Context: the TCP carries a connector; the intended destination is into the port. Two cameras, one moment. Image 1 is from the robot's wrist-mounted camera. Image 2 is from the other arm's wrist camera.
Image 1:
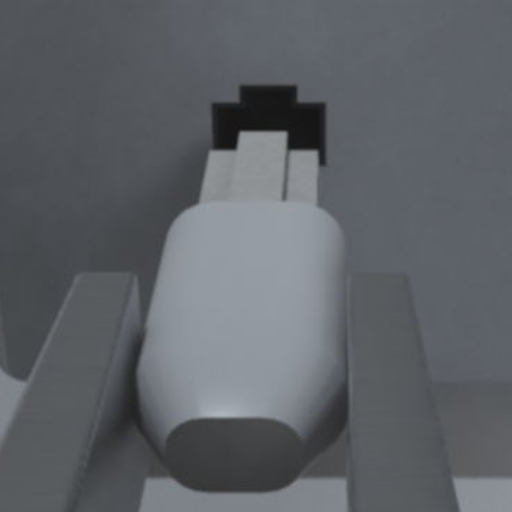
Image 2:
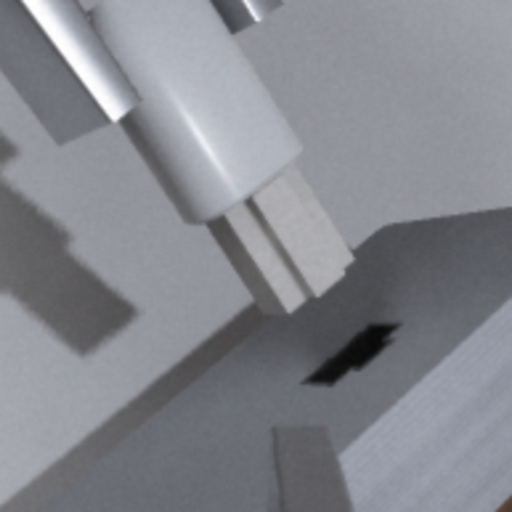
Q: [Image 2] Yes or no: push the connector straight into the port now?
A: Yes. It's lined up and straight, so guide it straight in.
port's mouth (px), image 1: (269, 134)
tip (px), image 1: (264, 176)
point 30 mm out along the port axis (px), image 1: (253, 279)
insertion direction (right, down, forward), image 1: [0.00, -0.38, 0.92]
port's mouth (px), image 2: (352, 353)
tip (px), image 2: (310, 288)
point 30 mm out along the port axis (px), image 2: (224, 155)
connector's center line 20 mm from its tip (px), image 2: (224, 155)
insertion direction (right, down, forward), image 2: [0.54, 0.83, 0.15]
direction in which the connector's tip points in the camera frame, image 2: [0.54, 0.83, 0.15]
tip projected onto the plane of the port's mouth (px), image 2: (352, 353)
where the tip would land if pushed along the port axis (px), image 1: (269, 134)
